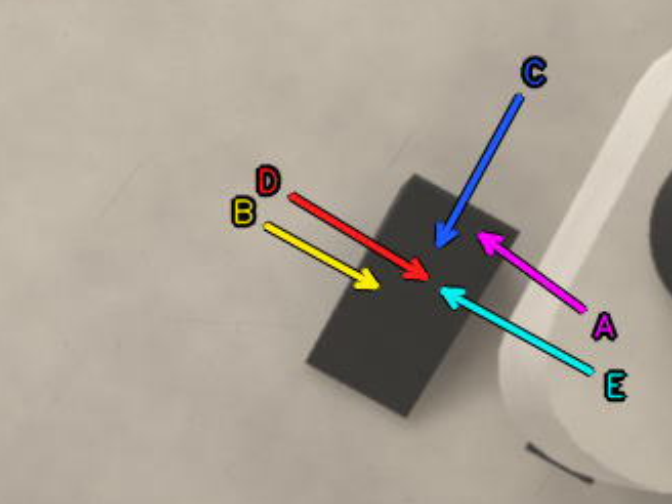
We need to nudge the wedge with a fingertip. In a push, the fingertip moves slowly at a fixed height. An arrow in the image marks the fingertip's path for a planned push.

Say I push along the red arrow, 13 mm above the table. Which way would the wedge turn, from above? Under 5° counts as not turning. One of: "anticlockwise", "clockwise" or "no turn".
no turn
